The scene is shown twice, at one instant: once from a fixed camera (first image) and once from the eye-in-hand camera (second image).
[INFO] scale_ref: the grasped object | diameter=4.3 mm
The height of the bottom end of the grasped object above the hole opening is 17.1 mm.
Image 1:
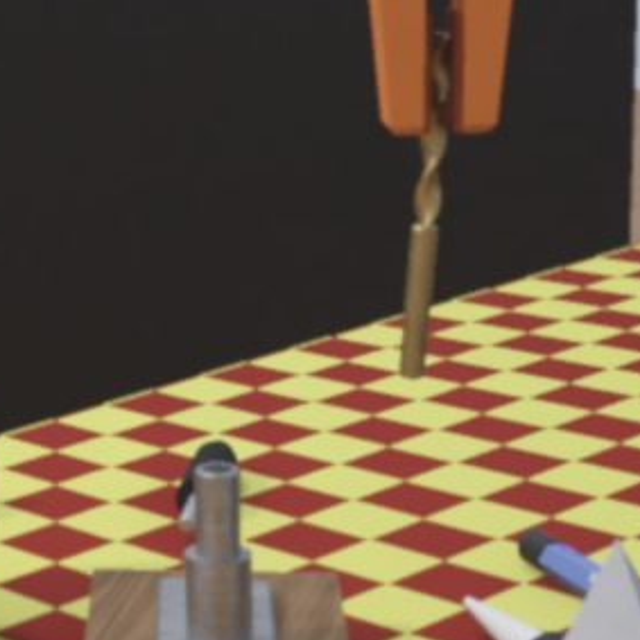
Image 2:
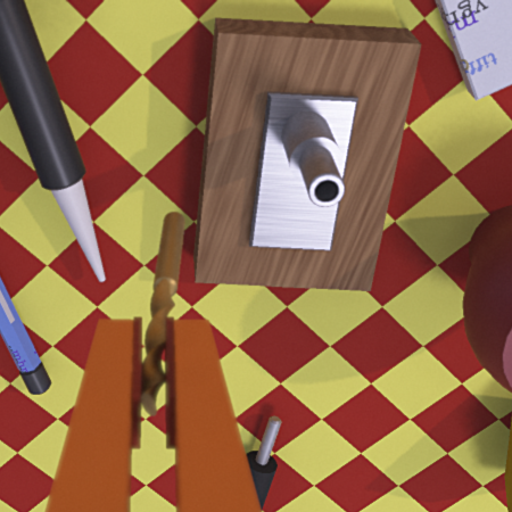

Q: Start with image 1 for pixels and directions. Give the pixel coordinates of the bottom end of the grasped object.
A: [411, 376]
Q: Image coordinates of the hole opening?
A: [217, 468]
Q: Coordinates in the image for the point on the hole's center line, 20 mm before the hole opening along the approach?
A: [216, 362]
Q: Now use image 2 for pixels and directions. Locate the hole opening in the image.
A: [326, 191]
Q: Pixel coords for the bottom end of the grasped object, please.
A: [174, 220]
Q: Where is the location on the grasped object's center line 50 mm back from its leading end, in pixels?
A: [154, 361]
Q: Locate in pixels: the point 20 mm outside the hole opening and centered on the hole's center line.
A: [342, 233]
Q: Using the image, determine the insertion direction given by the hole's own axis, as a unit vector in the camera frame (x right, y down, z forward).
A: [0.01, -0.52, 0.86]
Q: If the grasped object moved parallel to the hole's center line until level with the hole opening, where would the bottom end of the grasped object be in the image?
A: [172, 185]
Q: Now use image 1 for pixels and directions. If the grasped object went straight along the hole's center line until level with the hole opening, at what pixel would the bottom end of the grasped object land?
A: [410, 468]
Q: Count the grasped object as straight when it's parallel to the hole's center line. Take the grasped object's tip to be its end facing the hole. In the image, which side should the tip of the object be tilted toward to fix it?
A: Right
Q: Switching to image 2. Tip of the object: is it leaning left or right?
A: Right.
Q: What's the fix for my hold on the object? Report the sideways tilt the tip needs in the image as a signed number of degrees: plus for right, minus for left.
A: -4.3°
